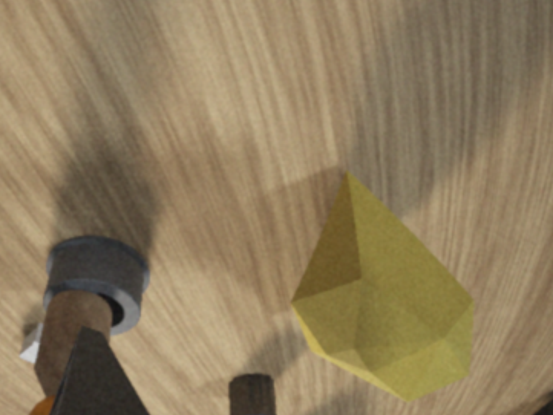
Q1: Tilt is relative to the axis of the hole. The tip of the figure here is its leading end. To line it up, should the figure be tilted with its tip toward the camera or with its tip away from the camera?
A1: Tilt it 11° with its tip toward the camera.
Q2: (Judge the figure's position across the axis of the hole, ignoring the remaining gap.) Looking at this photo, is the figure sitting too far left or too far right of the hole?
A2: It's sitting too far left.
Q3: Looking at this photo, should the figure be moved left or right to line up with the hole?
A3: It should be moved right.
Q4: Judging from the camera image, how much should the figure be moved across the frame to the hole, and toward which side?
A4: 3.4 mm toward the right
